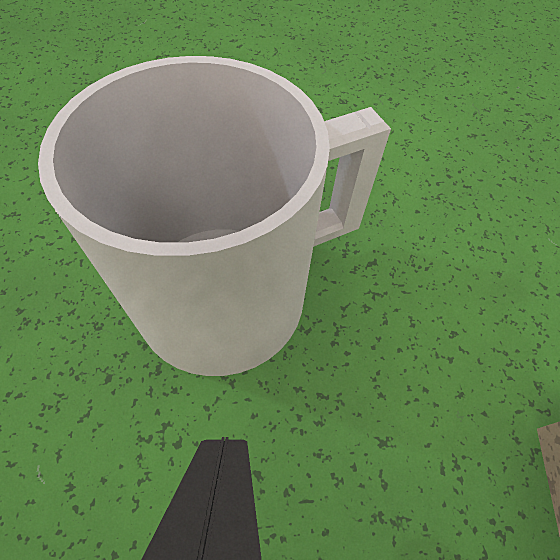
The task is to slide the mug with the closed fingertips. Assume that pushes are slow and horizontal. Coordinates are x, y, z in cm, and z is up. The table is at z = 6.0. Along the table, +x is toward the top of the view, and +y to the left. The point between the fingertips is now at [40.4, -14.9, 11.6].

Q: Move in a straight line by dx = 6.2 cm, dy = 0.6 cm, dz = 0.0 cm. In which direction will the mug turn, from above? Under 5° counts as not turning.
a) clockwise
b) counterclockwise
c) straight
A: c
